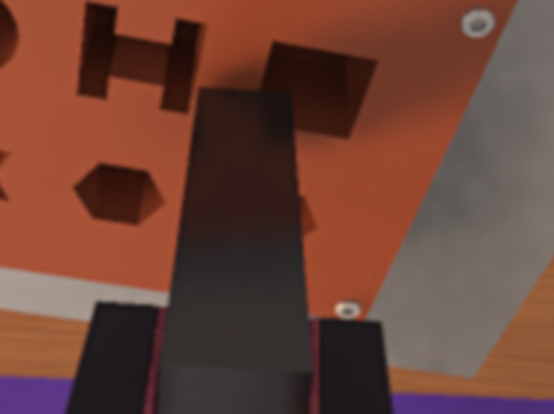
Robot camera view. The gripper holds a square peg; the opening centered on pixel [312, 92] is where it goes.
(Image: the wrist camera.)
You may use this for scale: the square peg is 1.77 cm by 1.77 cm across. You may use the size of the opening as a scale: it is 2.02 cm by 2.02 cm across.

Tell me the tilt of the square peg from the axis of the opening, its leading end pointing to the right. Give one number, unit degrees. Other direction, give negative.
-1
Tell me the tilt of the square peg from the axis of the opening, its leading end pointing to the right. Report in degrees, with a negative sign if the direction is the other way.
-1
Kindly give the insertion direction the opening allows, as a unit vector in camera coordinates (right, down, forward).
[0.03, -0.74, 0.67]
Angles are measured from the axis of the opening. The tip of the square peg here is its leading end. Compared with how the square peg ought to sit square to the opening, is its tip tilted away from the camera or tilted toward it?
Away from the camera
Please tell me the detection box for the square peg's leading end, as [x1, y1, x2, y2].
[194, 86, 291, 176]
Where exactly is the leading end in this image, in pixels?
[242, 132]
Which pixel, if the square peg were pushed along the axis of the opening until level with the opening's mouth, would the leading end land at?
[243, 117]
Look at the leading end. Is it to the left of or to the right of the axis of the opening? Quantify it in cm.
1.33 cm left
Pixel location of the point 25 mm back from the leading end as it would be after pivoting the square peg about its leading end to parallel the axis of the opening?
[236, 226]
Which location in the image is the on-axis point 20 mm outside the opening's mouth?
[313, 164]
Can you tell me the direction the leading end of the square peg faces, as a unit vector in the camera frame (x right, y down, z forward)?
[0.00, -0.51, 0.86]
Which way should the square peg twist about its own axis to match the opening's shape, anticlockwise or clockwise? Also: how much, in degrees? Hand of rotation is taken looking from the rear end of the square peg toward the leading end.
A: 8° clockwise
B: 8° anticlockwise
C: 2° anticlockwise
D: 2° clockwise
A
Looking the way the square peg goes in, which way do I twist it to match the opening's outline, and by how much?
Clockwise, 8°
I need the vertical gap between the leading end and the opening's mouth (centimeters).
0.43
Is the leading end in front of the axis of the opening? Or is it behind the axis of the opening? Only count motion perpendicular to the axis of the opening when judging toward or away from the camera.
Behind
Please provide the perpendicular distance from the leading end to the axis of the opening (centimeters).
1.49
